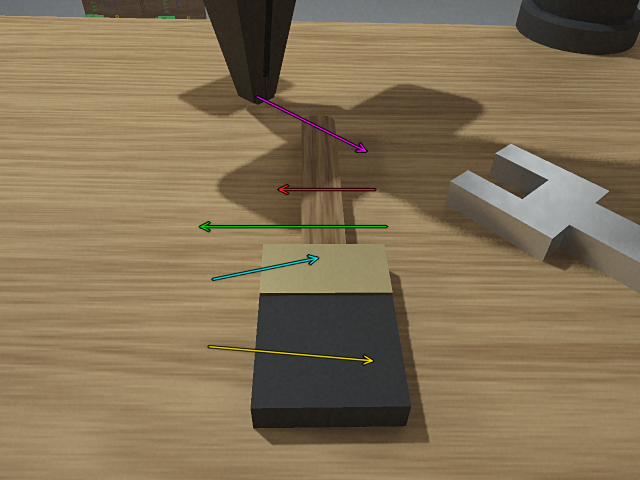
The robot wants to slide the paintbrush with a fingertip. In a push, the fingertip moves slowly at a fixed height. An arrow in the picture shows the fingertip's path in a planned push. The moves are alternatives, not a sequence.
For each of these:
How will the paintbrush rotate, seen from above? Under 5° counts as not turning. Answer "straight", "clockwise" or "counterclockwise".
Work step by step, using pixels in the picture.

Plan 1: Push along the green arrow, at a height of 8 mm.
Center of mass: (323, 258)
Path: (386, 226) to (201, 226)
Looking along the push, its line passes 18 mm right of the center of mass.
Pushing on the right turns it counterclockwise.
Answer: counterclockwise

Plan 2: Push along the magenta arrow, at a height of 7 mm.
Center of mass: (323, 258)
Path: (257, 96) to (365, 151)
Looking along the push, its line passes 73 mm left of the center of mass.
Pushing on the left turns it clockwise.
Answer: clockwise
